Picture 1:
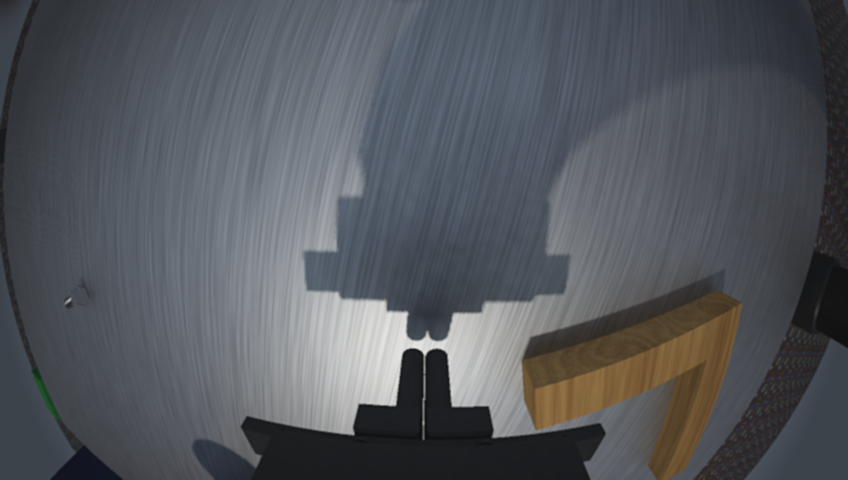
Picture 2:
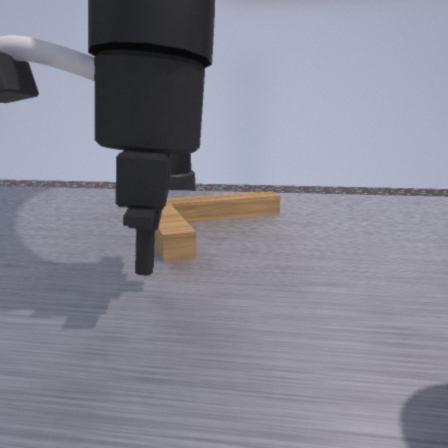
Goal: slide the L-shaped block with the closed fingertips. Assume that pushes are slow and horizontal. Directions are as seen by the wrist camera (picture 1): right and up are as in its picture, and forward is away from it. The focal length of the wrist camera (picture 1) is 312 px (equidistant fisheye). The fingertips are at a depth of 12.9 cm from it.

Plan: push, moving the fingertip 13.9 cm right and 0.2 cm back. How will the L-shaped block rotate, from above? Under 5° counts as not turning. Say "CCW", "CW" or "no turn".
no turn

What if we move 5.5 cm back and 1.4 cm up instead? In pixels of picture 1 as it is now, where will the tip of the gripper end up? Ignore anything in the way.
(425, 385)
